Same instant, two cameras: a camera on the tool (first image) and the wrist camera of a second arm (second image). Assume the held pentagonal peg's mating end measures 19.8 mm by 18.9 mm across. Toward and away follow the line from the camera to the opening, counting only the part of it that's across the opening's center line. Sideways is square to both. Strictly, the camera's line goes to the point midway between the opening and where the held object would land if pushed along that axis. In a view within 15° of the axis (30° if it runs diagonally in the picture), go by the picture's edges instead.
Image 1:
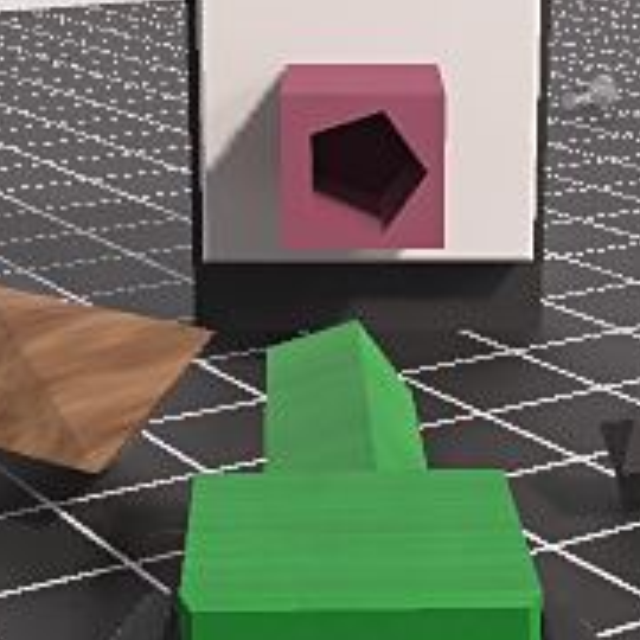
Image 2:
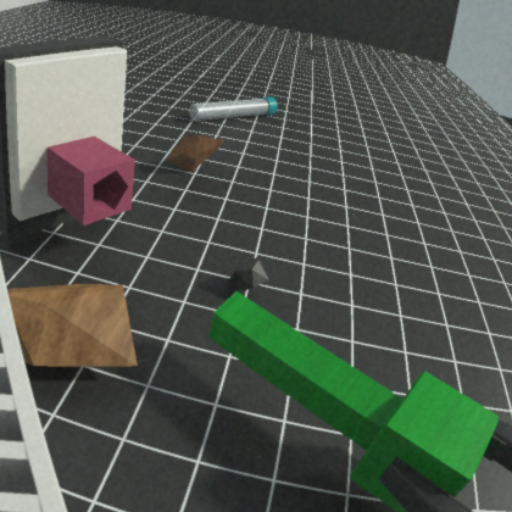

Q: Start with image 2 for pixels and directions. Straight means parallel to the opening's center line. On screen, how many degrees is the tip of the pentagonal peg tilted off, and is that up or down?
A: 1.9°, down

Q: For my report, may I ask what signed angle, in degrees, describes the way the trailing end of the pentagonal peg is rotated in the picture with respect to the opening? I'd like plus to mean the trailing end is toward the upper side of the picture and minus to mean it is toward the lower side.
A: +1.9°

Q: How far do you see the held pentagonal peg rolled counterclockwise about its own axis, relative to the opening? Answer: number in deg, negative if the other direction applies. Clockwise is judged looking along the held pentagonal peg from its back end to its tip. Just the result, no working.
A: 0.0

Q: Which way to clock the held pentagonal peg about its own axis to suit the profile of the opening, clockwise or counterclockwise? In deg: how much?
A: 0.0°

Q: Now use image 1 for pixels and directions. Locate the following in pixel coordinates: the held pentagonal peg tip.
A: (332, 392)

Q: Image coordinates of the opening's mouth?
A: (362, 172)

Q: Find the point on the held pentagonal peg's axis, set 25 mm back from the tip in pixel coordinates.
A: (337, 455)

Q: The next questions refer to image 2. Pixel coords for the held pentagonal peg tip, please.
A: (226, 315)

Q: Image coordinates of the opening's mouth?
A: (109, 192)

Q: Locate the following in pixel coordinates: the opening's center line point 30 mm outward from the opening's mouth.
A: (151, 221)

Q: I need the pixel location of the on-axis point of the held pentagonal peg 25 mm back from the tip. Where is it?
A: (279, 352)

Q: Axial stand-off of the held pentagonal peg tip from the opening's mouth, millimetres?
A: 80 mm

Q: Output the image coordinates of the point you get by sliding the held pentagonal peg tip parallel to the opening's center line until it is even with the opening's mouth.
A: (100, 218)

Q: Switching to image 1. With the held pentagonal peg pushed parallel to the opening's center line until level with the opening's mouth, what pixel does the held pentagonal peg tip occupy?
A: (337, 246)
